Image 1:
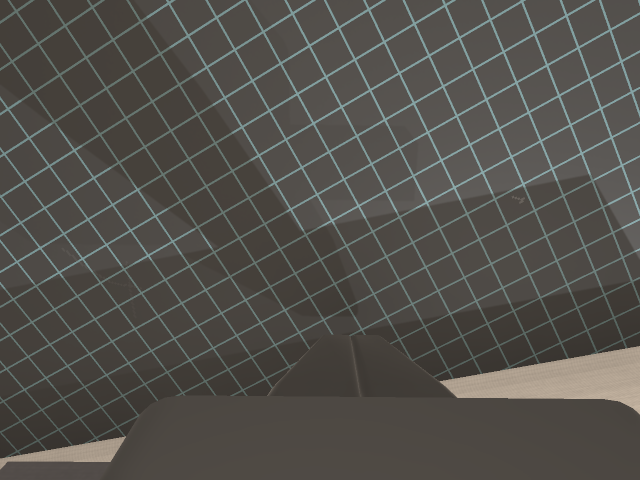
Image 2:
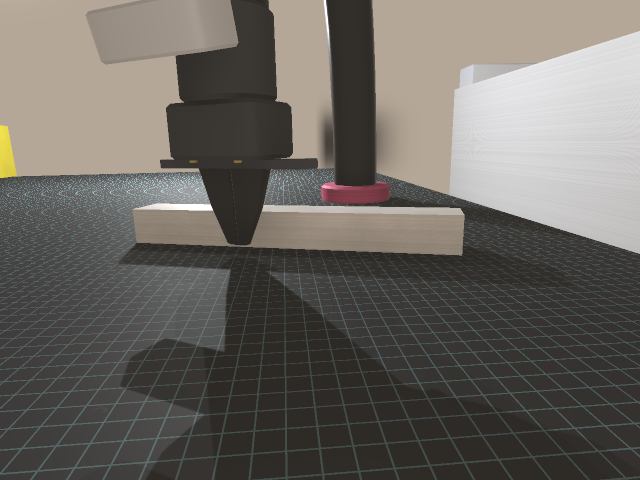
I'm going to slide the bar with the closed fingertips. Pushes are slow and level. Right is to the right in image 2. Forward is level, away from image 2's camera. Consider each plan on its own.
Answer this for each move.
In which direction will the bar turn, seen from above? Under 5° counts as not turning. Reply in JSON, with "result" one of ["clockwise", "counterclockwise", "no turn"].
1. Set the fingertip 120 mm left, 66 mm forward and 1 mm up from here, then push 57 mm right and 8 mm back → {"result": "no turn"}
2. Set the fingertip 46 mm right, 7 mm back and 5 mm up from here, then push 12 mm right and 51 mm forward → {"result": "counterclockwise"}
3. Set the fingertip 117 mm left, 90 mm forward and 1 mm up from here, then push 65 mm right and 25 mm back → {"result": "no turn"}
